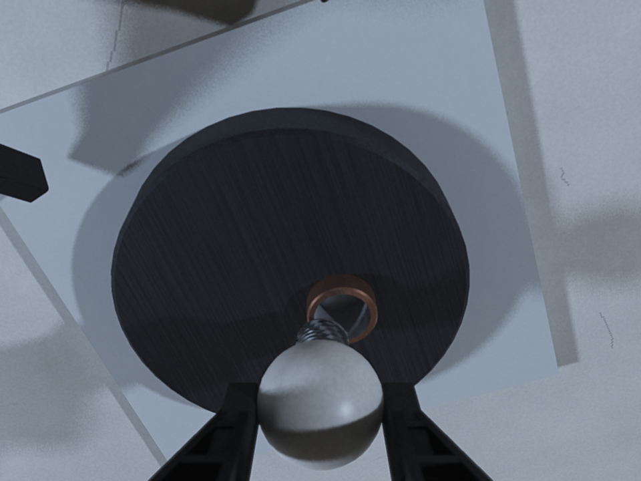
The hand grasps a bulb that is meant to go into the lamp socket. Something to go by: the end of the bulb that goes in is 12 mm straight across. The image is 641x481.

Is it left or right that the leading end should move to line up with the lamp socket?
right

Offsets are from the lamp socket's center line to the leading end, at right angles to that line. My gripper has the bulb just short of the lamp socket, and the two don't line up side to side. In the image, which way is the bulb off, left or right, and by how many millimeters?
Left, 4.9 mm

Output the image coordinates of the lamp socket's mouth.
(342,317)

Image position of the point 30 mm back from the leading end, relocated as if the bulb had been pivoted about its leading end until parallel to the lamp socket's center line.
(328,444)

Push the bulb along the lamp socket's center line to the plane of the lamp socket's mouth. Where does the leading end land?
(321,326)

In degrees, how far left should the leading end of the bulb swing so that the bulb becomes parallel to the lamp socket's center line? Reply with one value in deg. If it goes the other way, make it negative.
2

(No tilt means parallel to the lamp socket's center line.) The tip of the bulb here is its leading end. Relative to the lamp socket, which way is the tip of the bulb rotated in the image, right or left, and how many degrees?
Right, 2 degrees

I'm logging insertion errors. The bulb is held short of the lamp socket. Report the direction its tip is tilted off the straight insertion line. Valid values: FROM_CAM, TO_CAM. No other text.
FROM_CAM

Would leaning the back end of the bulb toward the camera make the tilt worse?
Yes

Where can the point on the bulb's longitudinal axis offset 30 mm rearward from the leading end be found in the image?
(320,415)

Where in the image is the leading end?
(322,341)

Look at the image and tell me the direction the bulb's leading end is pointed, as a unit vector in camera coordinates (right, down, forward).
[0.02, -0.29, 0.96]

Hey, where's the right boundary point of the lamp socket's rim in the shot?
(370,315)

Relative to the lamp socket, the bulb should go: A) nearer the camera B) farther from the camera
A

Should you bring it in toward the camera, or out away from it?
In toward the camera

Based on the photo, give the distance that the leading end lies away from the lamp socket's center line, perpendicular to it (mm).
5.3 mm
